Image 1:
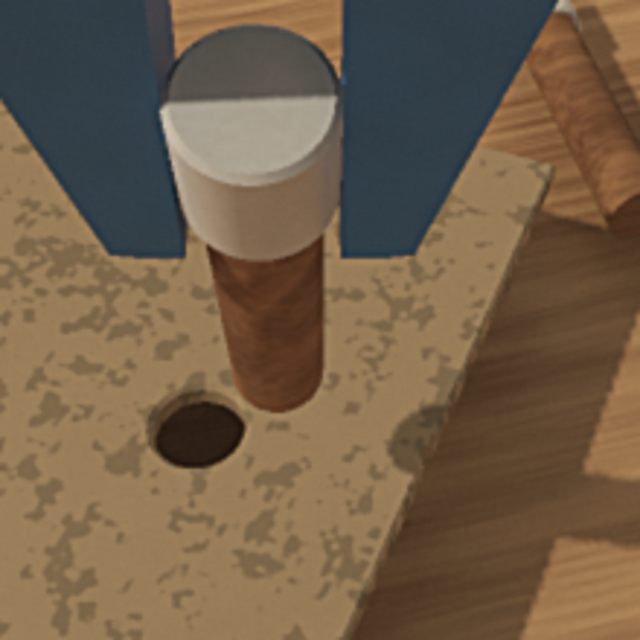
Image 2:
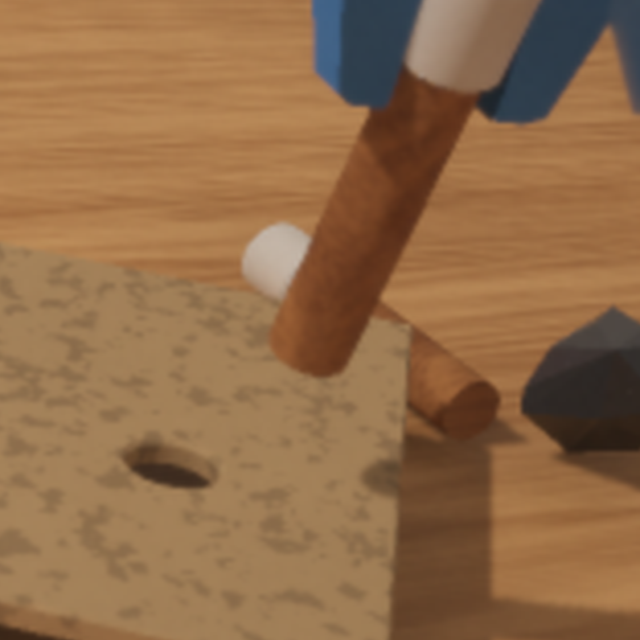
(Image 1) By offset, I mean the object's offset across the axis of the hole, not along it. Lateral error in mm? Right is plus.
8.9 mm
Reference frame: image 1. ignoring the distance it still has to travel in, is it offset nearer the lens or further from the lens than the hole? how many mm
nearer the lens, 6.7 mm
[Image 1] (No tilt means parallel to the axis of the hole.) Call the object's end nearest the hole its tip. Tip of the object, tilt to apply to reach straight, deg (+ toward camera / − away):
17°
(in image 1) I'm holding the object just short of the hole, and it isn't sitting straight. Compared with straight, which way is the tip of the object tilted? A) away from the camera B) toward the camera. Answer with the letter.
A
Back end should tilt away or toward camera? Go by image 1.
away
